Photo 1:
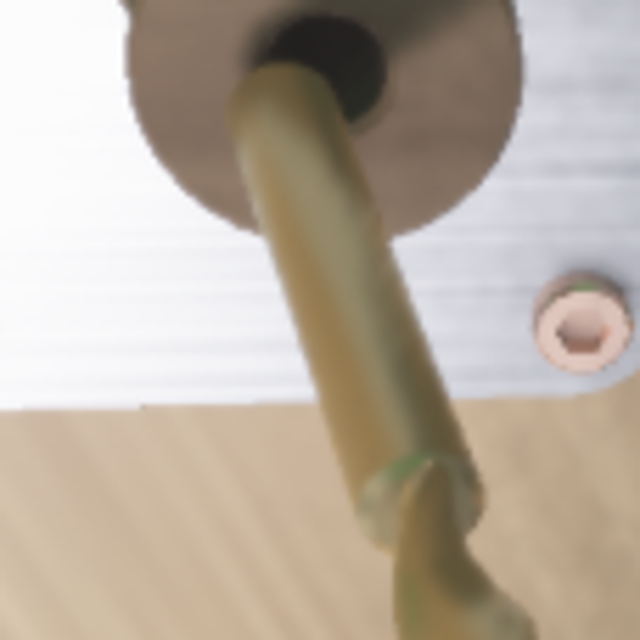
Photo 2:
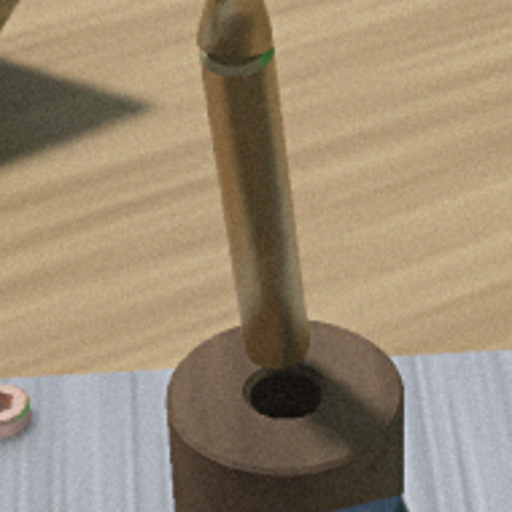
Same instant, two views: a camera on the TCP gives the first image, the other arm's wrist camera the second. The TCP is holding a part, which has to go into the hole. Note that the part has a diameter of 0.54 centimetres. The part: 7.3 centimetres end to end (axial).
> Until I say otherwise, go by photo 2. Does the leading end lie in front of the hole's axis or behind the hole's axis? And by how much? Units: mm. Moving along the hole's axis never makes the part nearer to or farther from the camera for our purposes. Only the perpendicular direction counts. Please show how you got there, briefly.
Photo 2: leading end at [277, 348], hole at [285, 390]
Photo 1: leading end at [279, 108], hole at [327, 76]
Let g be the gap along the axis, d the offset away from photo 2's camera, and s the offset to the right in photo 2
s ≈ -0.5 mm
In photo 2 it looks 3.5 mm out along the axis: 0.75 g + 0.66 d = 3.5
In photo 1 it looks -2.4 mm across the axis (right is positive): -1.0 d + 0.08 s = -2.4
Solving: g = 2.6 mm, d = 2.4 mm
Answer: behind, 2.4 mm

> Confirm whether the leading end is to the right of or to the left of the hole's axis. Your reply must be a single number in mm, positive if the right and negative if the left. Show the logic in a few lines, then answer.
Leading end at [277, 348], hole at [285, 390]
Gap along the axis ≈ 2.5 mm
Pushed straight in, it lands at [278, 372]
Its miss has a component of 6.6 px to the left
Scale that way ≈ 12.27 px/mm
Offset = 6.6 / 12.27 = 0.5 mm
Answer: -0.5

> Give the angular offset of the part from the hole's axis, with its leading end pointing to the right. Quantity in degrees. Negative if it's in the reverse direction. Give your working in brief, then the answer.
Leading end at [277, 348]
30 mm back along its center line: [240, 77]
If it were straight, that would be at [266, 36]
The difference has a component of 28.0 px to the left
At about 13.85 px/mm, that's 28.0 / 13.85 = 2.0 mm
Its rear end leans asin(2.0 / 30) = 4° that way, so its leading end points to the right
Answer: +4

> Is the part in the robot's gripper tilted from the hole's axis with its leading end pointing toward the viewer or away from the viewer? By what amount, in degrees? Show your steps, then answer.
If it were straight, the part would be seen about 50° from end-on
It's seen about 41° from end-on
Its rear end leans 50 - 41 = 9° toward the viewer, so its leading end points away from the viewer
Answer: away, 9°
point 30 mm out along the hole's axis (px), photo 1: [351, 390]
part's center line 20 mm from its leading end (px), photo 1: [361, 337]
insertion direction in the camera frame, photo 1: [-0.18, -0.61, 0.78]
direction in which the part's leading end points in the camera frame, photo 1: [-0.32, -0.65, 0.69]
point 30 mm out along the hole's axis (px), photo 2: [275, 83]
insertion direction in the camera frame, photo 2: [-0.06, 0.74, 0.67]
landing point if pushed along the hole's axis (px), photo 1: [278, 85]

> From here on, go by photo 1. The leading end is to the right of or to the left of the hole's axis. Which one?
left

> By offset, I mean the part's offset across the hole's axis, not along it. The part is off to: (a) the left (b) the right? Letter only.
a
